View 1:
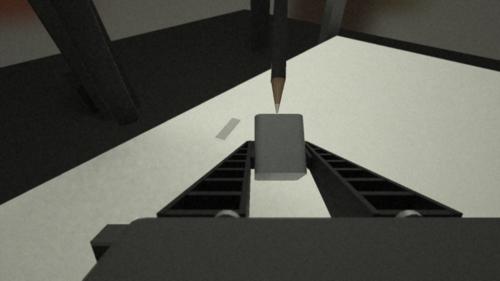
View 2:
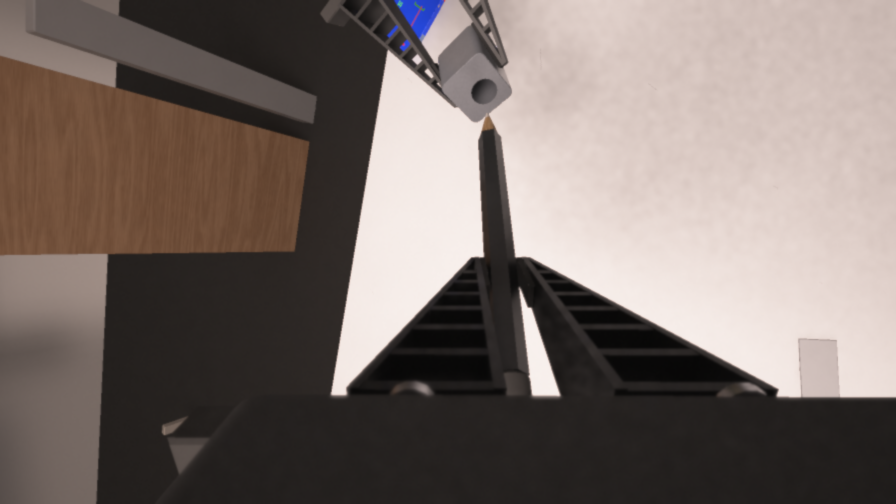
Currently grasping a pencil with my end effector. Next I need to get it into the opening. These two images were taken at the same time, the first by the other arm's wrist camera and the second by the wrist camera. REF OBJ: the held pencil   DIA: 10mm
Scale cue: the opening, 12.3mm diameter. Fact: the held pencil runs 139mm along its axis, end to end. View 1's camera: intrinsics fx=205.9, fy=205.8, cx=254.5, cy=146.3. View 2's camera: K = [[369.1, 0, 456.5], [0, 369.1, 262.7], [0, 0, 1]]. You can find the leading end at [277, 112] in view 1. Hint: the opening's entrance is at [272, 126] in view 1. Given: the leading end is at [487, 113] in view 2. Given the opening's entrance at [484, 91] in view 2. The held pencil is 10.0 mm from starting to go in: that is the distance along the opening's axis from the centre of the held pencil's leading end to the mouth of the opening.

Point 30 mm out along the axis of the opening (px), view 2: [494, 129]

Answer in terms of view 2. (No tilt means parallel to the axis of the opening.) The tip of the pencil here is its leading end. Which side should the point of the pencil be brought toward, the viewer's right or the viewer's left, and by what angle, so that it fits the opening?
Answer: The viewer's left, 5°

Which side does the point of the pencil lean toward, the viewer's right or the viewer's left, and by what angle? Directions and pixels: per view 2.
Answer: The viewer's right, 5°
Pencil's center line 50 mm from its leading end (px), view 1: [279, 37]
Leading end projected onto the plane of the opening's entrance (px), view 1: [277, 128]
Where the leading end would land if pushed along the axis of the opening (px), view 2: [484, 102]
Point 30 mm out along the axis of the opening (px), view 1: [271, 79]
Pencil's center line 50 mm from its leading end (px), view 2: [493, 183]

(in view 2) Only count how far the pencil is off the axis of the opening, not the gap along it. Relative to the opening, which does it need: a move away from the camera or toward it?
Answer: toward

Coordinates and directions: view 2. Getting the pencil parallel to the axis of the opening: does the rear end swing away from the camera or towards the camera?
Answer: Away
